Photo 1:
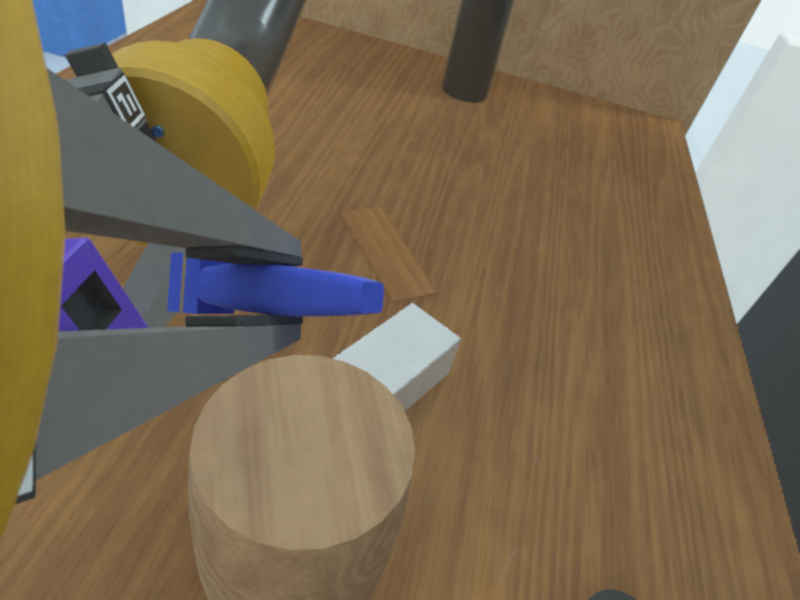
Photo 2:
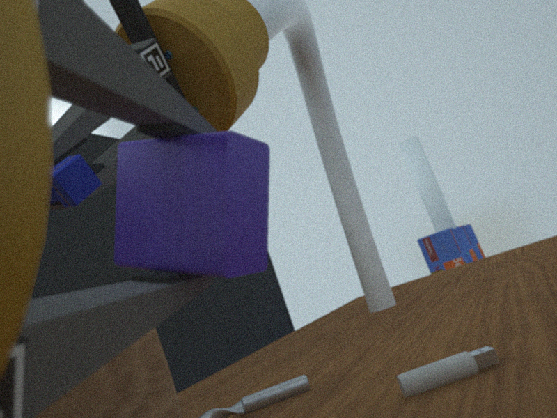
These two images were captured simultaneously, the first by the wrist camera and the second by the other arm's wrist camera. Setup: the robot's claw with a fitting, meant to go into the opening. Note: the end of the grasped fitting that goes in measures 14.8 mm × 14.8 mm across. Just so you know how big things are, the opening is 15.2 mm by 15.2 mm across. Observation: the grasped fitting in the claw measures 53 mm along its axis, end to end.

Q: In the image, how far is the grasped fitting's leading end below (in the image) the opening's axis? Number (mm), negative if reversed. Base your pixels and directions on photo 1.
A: -6.1
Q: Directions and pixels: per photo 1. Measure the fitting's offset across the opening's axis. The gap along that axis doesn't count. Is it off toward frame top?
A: Yes
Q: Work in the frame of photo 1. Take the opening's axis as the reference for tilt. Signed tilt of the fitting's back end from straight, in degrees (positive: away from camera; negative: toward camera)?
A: -4.0°
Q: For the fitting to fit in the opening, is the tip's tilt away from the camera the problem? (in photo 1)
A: Yes
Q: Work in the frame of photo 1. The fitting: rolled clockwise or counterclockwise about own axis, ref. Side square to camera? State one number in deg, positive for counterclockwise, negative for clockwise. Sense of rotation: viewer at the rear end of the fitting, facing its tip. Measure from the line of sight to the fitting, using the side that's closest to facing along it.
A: +0.6
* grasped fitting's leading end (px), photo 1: [188, 282]
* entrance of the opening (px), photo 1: [93, 308]
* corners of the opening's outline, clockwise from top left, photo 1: [94, 269], [122, 309], [92, 346], [60, 305]
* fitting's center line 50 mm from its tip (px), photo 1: [361, 296]
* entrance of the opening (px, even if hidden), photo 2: [143, 191]
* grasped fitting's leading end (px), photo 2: [79, 180]
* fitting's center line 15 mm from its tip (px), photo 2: [59, 182]
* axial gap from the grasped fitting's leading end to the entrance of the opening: 31.6 mm
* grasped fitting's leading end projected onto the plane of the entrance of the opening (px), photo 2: [136, 177]
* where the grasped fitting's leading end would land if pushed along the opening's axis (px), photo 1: [92, 286]
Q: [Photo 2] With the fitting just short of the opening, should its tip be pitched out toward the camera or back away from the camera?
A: Back away from the camera
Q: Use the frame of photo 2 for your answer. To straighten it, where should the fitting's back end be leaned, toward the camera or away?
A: It should be leaned toward the camera.
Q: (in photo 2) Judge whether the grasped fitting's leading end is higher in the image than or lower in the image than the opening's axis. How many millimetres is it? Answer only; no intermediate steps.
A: higher, 5.2 mm
